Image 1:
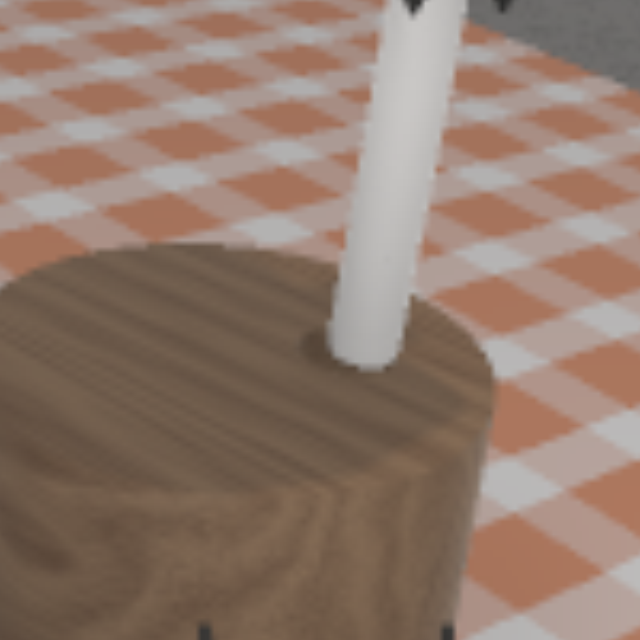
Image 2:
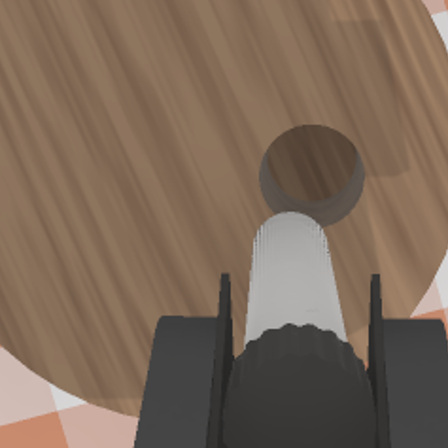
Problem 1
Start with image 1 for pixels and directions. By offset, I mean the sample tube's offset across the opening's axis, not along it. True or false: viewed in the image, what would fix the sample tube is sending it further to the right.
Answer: False

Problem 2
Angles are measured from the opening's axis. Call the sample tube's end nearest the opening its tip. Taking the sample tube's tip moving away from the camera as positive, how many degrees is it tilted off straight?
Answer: 2°

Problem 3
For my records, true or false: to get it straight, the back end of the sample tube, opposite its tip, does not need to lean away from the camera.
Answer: False

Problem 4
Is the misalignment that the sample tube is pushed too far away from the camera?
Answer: No

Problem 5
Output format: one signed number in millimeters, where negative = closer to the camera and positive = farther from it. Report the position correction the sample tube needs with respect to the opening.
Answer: 7.8

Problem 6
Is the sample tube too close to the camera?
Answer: Yes.

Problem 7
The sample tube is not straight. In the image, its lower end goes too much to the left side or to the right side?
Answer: left
